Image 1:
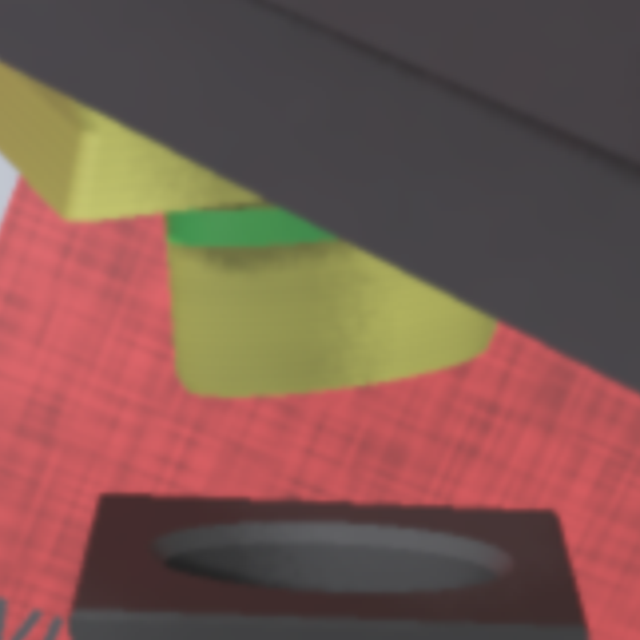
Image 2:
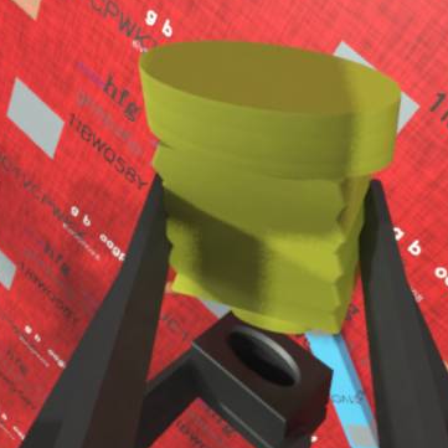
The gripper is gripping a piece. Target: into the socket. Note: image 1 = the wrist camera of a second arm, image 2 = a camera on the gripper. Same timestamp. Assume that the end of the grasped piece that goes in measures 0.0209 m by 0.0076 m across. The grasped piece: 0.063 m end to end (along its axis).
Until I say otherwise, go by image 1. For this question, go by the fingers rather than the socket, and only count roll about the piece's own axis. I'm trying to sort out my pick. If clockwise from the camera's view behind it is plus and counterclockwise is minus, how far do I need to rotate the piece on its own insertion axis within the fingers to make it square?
-20°
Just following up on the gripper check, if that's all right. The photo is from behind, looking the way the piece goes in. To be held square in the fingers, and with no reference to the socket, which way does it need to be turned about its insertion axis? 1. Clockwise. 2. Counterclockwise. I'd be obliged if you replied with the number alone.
2
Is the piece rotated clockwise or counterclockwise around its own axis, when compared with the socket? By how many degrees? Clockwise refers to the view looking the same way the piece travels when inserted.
21° counterclockwise
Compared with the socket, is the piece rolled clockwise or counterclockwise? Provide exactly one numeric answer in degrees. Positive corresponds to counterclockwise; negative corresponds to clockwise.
21
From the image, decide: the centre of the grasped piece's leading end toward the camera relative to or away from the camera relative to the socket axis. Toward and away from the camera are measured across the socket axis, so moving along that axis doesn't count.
Away
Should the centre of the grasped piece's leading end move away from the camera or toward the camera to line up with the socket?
Toward
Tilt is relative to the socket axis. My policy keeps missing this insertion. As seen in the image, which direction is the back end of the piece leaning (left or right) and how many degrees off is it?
Left, 4 degrees
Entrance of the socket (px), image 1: (332, 556)
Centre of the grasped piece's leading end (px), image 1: (340, 365)
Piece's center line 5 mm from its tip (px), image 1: (338, 286)
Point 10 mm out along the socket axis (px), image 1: (338, 407)
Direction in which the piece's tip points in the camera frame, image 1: [-0.01, 0.86, 0.50]
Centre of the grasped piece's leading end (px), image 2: (271, 317)
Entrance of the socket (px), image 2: (261, 355)
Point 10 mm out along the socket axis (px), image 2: (262, 329)
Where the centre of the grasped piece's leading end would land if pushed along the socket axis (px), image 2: (269, 348)
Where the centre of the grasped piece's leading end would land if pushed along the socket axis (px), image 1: (333, 536)
